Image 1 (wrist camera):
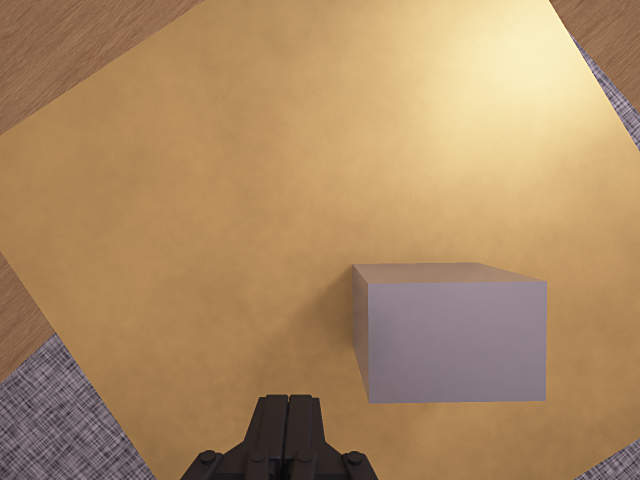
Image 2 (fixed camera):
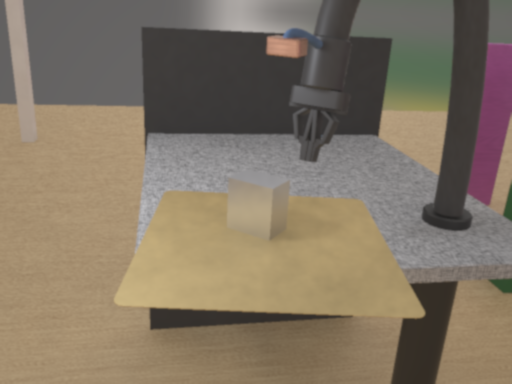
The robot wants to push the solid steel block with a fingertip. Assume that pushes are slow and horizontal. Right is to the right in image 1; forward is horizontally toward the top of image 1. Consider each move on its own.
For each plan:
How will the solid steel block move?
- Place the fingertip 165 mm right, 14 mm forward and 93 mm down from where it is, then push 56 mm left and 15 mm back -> It slides, and turns clockwise by about 30° (seen from above).
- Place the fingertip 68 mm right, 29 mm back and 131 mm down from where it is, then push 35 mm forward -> It slides, and turns clockwise by about 10° (seen from above).
